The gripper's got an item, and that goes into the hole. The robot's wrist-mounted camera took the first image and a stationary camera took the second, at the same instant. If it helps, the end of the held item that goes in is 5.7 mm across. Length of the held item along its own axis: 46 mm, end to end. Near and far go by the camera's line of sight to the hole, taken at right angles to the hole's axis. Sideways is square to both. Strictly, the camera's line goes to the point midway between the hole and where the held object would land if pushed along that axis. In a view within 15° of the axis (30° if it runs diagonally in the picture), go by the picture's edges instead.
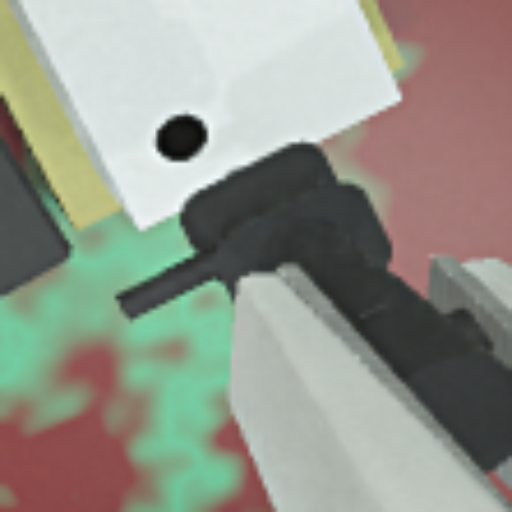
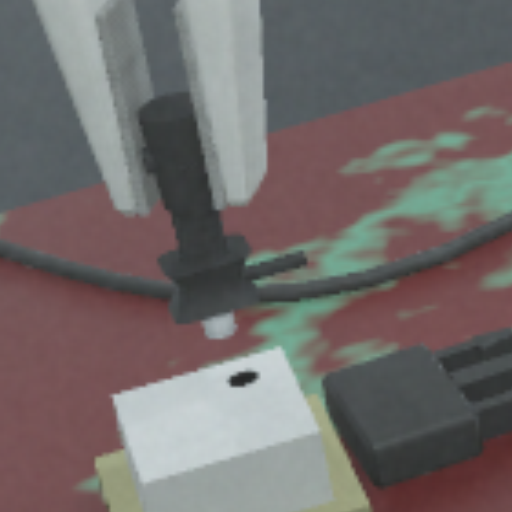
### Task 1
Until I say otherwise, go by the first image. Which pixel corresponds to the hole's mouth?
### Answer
(181, 138)

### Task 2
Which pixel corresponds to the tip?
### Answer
(240, 187)

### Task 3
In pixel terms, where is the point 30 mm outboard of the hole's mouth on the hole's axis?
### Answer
(295, 265)

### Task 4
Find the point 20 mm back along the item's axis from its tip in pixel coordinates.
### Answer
(321, 275)

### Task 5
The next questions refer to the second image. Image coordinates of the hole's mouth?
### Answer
(243, 378)

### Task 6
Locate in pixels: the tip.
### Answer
(220, 332)

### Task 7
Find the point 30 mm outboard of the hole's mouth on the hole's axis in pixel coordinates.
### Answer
(212, 234)

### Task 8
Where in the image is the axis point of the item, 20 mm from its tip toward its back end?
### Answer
(200, 236)

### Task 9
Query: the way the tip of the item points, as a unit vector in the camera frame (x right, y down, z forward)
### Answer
[0.12, 0.94, 0.32]

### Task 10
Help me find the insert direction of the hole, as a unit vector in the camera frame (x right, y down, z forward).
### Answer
[0.12, 0.94, 0.32]

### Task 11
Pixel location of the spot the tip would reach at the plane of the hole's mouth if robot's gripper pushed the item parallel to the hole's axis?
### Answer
(229, 374)

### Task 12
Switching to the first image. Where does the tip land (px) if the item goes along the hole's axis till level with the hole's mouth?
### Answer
(208, 152)

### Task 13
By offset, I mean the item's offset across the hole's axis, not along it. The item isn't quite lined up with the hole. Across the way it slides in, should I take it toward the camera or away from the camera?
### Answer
toward

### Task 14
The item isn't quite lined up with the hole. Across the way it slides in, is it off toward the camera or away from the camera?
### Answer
away

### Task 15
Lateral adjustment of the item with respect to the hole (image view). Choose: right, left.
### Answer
Left

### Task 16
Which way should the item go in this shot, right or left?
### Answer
It should go left.

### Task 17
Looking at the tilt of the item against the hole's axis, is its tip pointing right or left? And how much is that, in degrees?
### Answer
0°

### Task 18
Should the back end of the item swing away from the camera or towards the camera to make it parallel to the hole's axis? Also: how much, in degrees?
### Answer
0°

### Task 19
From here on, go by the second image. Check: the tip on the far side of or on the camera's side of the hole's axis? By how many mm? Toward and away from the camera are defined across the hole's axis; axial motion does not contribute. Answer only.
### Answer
3.1 mm to the far side
